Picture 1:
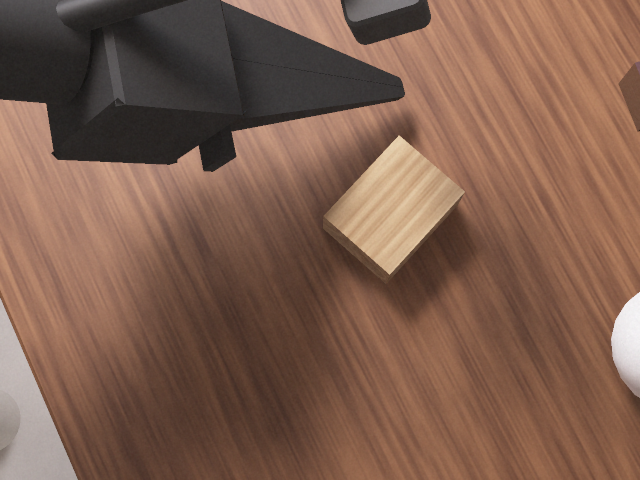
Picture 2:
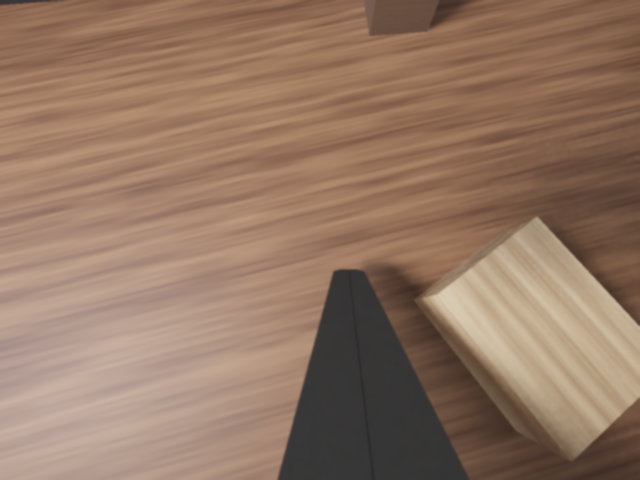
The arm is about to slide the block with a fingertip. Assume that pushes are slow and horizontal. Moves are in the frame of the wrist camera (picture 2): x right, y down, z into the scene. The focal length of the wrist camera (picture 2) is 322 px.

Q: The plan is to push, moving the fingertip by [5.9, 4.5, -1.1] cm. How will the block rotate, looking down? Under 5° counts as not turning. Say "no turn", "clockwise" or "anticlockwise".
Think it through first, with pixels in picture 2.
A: The push goes from [348, 273] to [536, 418].
In picture 2, it goes mostly right.
The center of mass is at [526, 327]. Projected to the push's height, it's at [534, 327].
The push's line passes below the center of mass.
Pushing right, below the center of mass, turns it counterclockwise.
Answer: anticlockwise
